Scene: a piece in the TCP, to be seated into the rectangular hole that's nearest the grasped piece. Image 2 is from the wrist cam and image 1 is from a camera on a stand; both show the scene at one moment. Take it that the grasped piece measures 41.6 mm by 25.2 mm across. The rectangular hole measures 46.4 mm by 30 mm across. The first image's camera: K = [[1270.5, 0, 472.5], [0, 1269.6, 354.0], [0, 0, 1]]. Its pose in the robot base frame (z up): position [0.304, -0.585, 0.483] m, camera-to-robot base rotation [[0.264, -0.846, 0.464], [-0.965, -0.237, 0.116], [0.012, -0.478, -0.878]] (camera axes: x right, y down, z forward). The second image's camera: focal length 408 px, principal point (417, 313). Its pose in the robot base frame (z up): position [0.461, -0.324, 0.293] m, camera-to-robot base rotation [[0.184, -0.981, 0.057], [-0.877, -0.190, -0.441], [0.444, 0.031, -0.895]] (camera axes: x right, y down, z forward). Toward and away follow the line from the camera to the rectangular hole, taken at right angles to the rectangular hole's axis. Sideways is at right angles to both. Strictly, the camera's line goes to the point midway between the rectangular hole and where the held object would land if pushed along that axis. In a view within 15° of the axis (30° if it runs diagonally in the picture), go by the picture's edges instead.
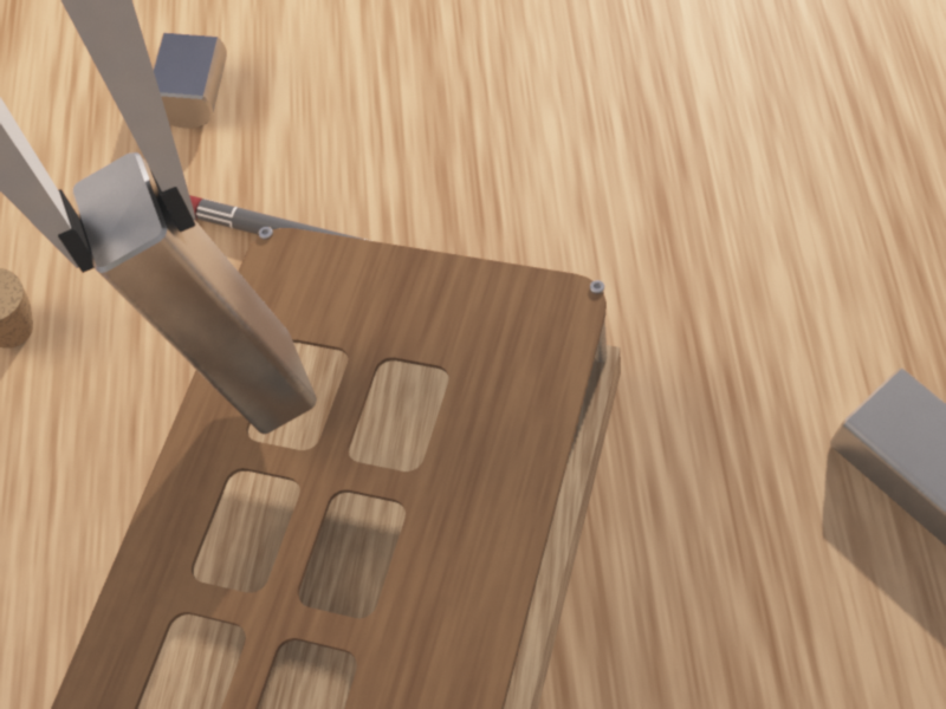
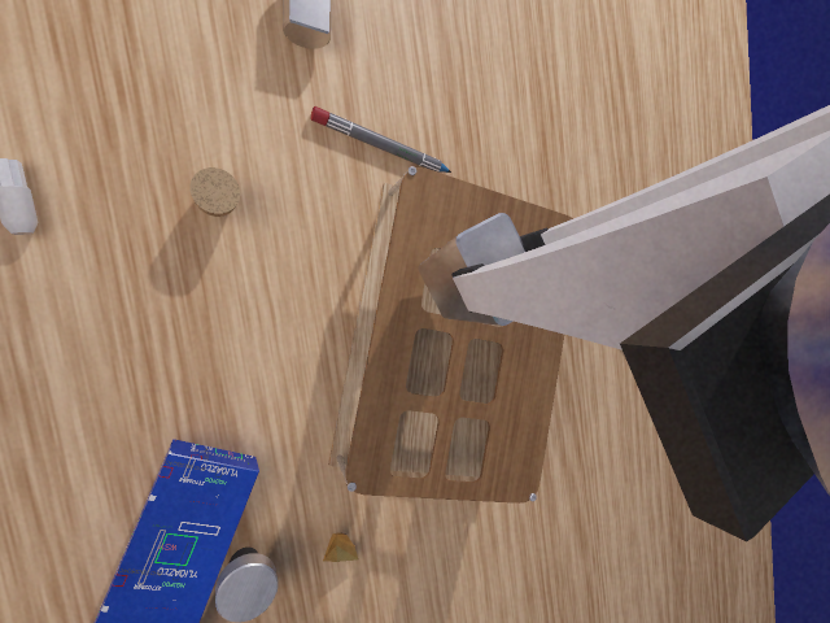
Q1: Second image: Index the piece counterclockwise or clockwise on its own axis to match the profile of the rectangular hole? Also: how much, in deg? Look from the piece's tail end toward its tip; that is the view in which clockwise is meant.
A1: Clockwise, 39.2°
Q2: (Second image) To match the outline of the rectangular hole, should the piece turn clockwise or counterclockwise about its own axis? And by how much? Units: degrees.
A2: Clockwise, 39.2°
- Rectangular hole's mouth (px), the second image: (445, 282)
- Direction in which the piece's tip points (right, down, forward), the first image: [0.31, 0.49, 0.82]
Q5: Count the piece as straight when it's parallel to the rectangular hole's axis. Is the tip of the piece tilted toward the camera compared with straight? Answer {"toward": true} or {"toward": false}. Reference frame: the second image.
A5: {"toward": false}
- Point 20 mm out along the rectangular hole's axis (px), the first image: (285, 367)
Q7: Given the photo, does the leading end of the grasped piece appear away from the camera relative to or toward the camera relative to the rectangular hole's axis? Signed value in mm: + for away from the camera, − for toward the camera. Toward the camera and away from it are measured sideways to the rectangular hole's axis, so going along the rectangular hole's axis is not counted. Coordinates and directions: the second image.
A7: -5.5
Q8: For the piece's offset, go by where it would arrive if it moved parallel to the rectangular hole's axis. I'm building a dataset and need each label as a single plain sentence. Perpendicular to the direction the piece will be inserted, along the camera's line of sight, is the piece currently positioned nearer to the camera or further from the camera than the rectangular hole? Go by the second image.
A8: It is positioned nearer to the camera.
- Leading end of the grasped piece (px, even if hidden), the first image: (274, 381)
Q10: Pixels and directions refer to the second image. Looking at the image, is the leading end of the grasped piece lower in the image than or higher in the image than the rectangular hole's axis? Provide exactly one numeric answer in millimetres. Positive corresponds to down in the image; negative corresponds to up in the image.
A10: 1.8
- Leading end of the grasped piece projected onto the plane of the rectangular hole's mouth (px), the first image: (284, 399)
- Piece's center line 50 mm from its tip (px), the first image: (212, 313)
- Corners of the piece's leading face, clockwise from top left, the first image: (234, 358), (285, 330), (317, 405), (263, 435)
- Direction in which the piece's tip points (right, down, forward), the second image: [-0.13, -0.01, 0.99]
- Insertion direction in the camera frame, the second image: [-0.32, -0.01, 0.95]
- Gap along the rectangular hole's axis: 14.3 mm
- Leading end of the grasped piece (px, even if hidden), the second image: (446, 284)
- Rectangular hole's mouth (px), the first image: (297, 393)
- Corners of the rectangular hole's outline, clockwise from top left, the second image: (431, 245), (469, 255), (458, 318), (419, 310)
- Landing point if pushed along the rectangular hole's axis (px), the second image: (438, 286)
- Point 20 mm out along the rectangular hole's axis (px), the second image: (456, 280)
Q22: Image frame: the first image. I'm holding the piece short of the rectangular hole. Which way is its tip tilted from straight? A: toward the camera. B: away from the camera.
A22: A
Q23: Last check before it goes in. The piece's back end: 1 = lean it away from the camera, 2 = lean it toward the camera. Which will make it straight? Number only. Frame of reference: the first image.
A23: 2
